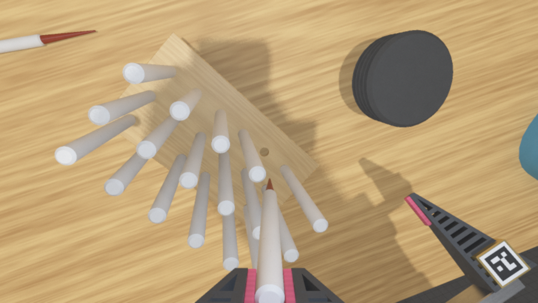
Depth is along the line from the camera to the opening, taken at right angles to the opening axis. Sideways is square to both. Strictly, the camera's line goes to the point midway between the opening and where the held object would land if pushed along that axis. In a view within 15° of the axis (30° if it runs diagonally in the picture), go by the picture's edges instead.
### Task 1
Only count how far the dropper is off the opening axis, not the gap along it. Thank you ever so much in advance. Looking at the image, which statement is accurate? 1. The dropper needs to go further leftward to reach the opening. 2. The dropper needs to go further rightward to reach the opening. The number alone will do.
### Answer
2

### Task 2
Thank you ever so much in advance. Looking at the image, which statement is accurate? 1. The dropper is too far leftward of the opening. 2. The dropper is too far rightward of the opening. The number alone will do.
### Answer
1

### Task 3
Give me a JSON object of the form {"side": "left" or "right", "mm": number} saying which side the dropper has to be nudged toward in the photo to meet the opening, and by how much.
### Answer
{"side": "right", "mm": 4}

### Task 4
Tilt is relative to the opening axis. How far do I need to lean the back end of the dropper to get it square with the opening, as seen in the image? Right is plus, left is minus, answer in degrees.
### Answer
6°

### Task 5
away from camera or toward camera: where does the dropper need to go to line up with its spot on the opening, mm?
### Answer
toward camera, 9 mm

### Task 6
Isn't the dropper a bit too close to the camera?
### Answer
No

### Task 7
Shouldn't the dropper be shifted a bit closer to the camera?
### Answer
Yes

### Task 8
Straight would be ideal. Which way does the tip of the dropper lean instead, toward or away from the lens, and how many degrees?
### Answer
Away from the lens, 10°

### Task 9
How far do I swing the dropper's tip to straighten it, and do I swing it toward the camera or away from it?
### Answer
10°, toward the camera
